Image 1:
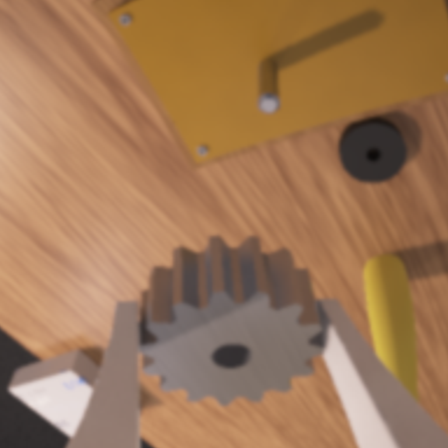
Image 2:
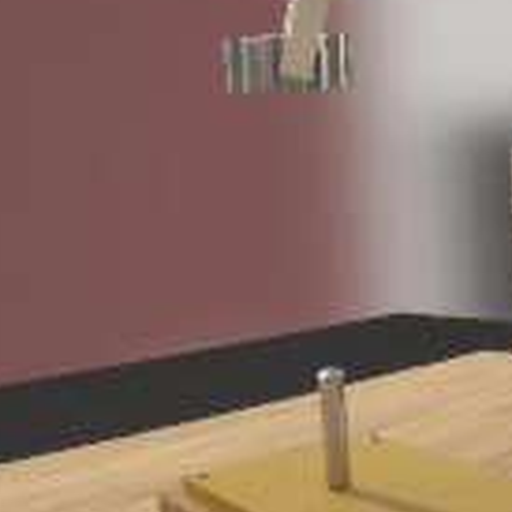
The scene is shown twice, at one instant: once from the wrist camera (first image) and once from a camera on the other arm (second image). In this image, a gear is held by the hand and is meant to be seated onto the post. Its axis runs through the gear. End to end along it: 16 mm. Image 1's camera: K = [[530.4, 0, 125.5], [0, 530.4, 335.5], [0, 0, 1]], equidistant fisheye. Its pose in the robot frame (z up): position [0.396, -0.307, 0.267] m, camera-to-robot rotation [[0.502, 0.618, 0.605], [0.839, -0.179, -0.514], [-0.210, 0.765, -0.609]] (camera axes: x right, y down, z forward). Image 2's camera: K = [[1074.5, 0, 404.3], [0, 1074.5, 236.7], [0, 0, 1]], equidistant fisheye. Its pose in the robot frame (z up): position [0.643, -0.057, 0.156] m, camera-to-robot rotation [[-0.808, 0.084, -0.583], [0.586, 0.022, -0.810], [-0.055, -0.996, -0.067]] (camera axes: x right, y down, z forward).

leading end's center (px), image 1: (227, 300)
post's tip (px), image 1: (269, 105)
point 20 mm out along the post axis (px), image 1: (269, 132)
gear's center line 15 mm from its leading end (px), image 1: (231, 352)
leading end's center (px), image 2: (288, 87)
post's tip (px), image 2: (330, 370)
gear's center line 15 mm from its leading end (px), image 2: (286, 39)
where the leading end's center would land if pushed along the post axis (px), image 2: (305, 367)
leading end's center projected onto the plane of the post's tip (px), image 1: (244, 121)
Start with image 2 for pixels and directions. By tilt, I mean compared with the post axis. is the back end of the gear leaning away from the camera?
no
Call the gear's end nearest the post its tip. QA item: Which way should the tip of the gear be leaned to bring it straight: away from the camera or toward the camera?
The tip should be leaned 8.2° toward the camera.
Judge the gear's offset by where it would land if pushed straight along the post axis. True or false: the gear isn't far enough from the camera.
False
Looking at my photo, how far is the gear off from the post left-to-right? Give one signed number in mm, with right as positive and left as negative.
-7.8 mm
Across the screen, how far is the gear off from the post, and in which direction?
7.8 mm to the left
